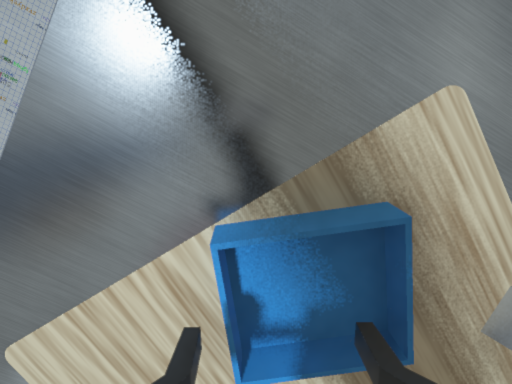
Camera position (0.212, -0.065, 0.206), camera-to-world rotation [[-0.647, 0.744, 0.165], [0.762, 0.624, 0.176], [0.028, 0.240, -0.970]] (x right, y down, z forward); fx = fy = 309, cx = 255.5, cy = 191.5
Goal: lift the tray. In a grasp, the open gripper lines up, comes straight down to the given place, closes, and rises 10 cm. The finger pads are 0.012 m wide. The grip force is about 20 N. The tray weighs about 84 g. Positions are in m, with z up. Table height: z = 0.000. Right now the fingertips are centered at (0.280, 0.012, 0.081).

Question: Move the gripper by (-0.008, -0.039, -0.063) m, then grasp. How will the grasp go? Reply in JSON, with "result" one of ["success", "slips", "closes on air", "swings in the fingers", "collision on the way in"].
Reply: {"result": "collision on the way in"}

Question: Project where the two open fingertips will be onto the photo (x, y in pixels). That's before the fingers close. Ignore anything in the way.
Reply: (174, 229) and (288, 226)
